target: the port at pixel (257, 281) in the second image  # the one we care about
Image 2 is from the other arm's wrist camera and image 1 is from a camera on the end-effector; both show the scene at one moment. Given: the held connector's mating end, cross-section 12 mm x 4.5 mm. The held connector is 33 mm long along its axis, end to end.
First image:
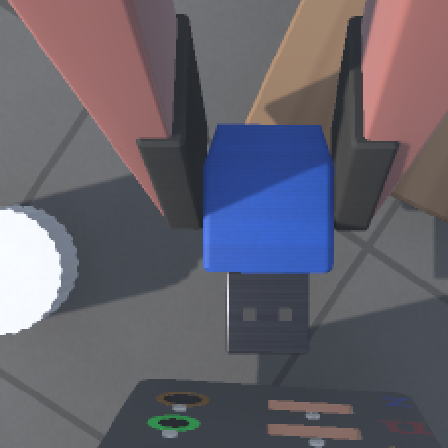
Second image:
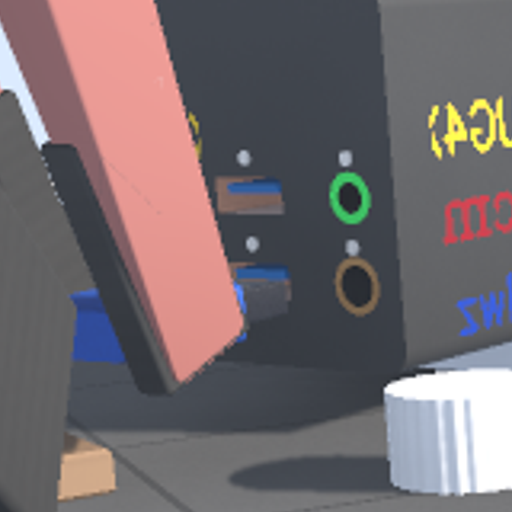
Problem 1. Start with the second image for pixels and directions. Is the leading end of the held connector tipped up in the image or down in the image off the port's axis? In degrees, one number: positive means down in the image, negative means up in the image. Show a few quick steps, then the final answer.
Leading end at [254, 295]
30 mm back along its center line: [94, 332]
If it were straight, that would be at [85, 330]
The difference has a component of 3.3 px down in the image
At about 8.04 px/mm, that's 3.3 / 8.04 = 0.4 mm
Its rear end leans asin(0.4 / 30) = 1° that way, so its leading end points up in the image
Answer: -1

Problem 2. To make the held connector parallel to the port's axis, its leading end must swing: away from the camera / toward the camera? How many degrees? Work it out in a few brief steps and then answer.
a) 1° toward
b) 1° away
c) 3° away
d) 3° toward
Leading end at [254, 295]
30 mm back along its center line: [94, 332]
If it were straight, that would be at [85, 330]
The difference has a component of 8.6 px toward the camera
At about 5.32 px/mm, that's 8.6 / 5.32 = 1.6 mm
Its rear end leans asin(1.6 / 30) = 3° that way, so its leading end points away from the camera
Answer: d

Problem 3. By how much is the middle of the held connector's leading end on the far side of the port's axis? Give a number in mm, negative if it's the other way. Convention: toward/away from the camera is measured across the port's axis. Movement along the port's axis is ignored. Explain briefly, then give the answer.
The second image: leading end at [254, 295], port at [257, 281]
The first image: leading end at [267, 350], port at [310, 407]
Let g be the gap along the axis, d the offset away from the second image's camera, and s the offset downward in the second image
s ≈ 1.9 mm
In the second image it looks 0.8 mm out along the axis: 0.71 g + 0.71 d = 0.8
In the first image it looks -6.9 mm across the axis (right is positive): 0.97 d - 0.24 s = -6.9
Solving: g = 7.8 mm, d = -6.6 mm
Answer: -6.6

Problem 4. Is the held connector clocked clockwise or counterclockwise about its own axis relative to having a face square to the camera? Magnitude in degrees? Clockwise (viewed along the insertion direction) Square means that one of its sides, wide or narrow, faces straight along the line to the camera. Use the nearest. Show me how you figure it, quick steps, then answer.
Across its leading end, its midline runs from [252, 279] to [255, 311]
Square to the camera, that would run from [249, 279] to [258, 311]
So it's rolled about 12° clockwise
Answer: Clockwise, 12°
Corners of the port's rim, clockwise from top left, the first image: [268, 400], [351, 405], [354, 414], [268, 409]
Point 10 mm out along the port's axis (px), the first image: [315, 339]
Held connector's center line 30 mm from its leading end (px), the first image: [269, 146]
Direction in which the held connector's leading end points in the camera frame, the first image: [-0.01, 1.00, 0.04]
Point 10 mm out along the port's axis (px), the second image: [206, 291]
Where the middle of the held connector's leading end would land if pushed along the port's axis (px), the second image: [293, 287]
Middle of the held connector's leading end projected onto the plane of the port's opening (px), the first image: [263, 403]

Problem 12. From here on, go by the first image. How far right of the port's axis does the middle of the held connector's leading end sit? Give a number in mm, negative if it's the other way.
-6.9
